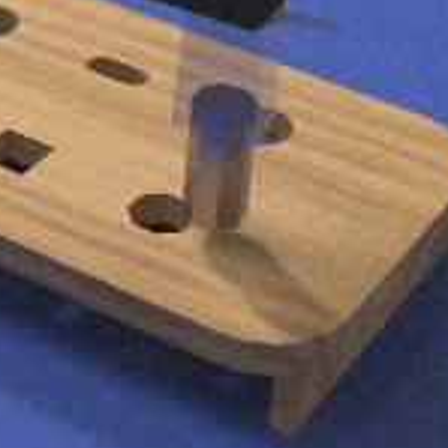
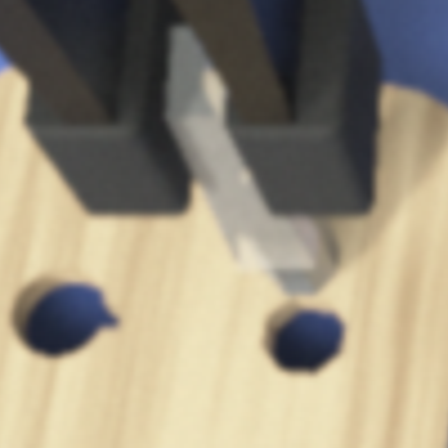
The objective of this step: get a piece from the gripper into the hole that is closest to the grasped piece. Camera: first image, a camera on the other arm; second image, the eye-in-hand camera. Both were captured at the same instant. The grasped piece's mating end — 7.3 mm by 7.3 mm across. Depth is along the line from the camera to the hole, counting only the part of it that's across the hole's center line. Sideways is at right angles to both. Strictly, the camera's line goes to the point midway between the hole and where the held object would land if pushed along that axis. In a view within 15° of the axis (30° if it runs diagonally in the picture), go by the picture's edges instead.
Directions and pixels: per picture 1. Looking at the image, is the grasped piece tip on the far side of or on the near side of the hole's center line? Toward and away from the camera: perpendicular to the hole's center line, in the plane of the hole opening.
Near side

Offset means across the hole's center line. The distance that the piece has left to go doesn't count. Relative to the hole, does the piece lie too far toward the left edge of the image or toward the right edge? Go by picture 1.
It lies too far toward the right edge.

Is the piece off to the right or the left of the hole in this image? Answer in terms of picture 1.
The right
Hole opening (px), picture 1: [162, 213]
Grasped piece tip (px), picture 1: [214, 213]
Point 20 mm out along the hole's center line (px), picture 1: [174, 76]
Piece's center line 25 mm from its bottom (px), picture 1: [231, 38]
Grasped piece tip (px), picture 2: [303, 262]
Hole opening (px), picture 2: [304, 334]
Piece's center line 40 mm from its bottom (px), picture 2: [222, 106]
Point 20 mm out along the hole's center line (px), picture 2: [265, 270]
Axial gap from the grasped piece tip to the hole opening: 2.6 mm
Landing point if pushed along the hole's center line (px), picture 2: [308, 270]
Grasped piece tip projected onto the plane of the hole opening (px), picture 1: [212, 230]
